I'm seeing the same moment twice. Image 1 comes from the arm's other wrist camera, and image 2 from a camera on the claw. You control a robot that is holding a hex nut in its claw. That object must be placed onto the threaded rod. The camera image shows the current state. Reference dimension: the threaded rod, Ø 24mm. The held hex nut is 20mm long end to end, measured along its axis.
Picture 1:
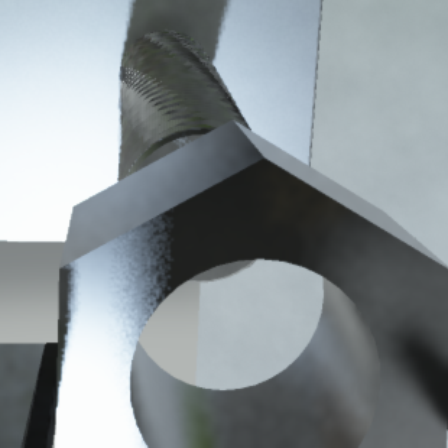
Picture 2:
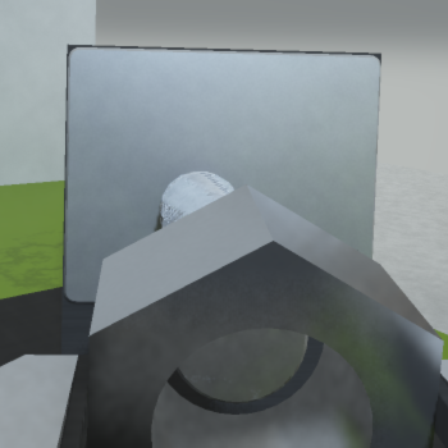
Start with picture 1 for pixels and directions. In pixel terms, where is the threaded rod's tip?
(201, 209)
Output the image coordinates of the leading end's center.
(225, 295)
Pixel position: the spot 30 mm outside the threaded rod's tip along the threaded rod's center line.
(234, 327)
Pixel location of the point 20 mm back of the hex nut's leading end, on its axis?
(254, 380)
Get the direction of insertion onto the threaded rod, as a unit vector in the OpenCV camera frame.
[-0.04, -0.18, 0.98]
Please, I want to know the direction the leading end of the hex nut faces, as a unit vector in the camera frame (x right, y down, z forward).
[-0.04, -0.08, 1.00]
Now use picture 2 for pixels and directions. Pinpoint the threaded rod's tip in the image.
(238, 336)
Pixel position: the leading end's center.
(238, 335)
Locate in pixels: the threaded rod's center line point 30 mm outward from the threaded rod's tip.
(271, 447)
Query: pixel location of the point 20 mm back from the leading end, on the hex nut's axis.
(261, 429)
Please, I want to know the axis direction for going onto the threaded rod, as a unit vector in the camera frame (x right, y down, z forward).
[-0.02, -0.05, 1.00]
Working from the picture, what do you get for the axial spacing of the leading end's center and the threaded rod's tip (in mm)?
13.0 mm
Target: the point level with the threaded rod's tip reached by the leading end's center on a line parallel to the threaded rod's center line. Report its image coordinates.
(228, 300)
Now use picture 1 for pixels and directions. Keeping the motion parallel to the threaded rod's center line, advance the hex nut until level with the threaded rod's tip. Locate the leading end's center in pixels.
(212, 248)
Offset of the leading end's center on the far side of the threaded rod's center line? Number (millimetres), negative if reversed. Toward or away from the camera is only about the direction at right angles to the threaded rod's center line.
+6.1
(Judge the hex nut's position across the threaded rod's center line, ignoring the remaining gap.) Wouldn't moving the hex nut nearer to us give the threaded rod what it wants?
Yes
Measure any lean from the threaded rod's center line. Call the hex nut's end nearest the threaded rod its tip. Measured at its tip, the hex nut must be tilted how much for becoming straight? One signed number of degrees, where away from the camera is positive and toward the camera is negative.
-5.6°
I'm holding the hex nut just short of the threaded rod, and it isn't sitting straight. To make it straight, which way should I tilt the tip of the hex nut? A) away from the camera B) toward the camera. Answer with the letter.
B
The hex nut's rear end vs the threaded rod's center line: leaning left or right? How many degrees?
right, 1.5°
